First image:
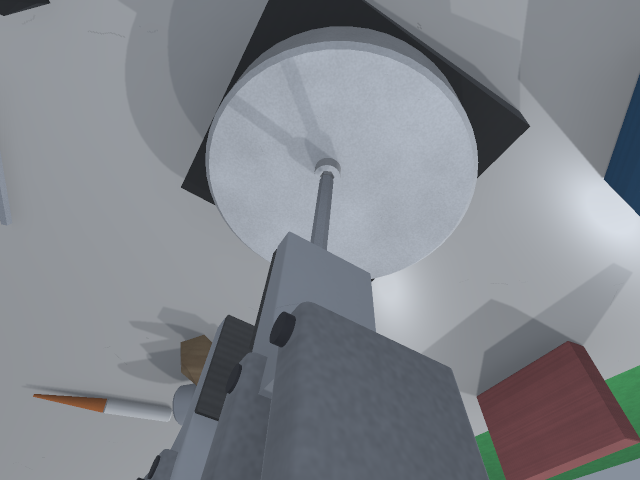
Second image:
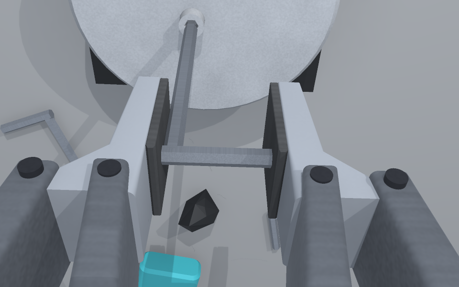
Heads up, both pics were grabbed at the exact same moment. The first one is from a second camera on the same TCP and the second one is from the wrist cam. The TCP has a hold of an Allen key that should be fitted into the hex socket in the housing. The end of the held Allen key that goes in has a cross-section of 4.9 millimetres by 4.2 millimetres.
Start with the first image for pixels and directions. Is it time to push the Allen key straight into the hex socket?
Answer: Yes. It's lined up and straight, so push it straight in.
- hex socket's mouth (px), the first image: x=327, y=176
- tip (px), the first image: x=326, y=179
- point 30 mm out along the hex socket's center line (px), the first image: x=320, y=227
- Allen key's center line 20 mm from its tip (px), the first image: x=322, y=212
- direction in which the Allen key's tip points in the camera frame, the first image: [0.07, -0.62, 0.78]
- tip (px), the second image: x=191, y=28
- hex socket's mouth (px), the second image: x=191, y=26
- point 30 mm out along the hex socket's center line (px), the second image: x=185, y=68
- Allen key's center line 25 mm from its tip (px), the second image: x=185, y=63
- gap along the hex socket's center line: 2.1 mm
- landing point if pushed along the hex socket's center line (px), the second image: x=191, y=26
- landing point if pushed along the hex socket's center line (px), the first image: x=327, y=177
